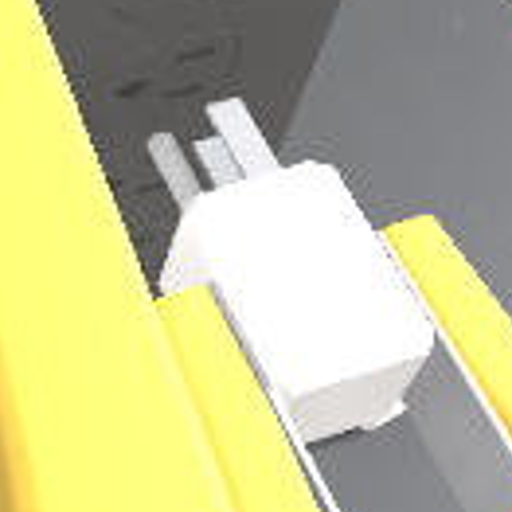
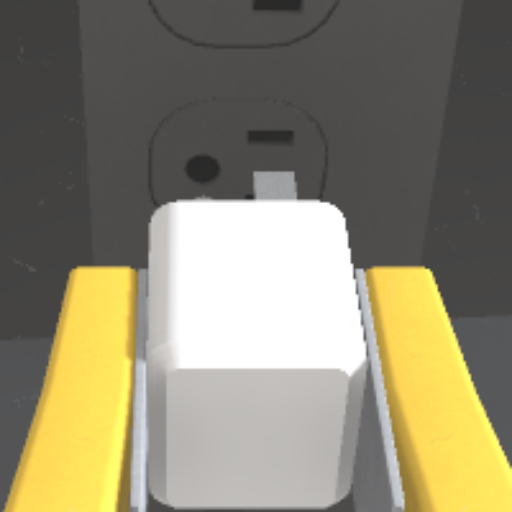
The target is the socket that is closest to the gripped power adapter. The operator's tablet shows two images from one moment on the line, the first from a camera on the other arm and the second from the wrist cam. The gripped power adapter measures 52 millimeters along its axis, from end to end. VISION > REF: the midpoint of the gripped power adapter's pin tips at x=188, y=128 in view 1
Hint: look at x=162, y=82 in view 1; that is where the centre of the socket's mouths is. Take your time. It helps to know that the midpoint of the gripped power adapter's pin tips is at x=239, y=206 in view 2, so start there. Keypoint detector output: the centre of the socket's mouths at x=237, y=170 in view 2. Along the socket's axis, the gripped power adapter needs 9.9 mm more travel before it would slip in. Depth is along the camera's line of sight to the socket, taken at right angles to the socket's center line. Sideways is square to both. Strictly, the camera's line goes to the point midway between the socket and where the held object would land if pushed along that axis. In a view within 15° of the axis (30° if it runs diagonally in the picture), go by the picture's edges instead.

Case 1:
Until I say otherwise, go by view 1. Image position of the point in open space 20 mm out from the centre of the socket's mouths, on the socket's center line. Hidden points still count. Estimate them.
x=215, y=176
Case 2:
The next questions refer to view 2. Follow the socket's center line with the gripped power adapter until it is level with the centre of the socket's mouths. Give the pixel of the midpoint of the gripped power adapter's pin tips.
x=237, y=171
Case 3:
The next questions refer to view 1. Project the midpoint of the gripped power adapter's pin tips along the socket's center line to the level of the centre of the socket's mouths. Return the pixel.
x=162, y=83
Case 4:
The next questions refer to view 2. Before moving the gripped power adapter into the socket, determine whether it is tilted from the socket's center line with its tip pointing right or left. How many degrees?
0 degrees
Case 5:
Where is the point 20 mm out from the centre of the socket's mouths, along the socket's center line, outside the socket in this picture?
x=241, y=243
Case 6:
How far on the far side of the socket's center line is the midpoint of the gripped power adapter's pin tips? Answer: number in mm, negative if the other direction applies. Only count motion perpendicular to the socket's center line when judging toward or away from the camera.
+0.3
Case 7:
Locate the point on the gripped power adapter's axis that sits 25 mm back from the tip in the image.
x=245, y=307
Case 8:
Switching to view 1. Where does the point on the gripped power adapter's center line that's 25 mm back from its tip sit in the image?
x=257, y=253
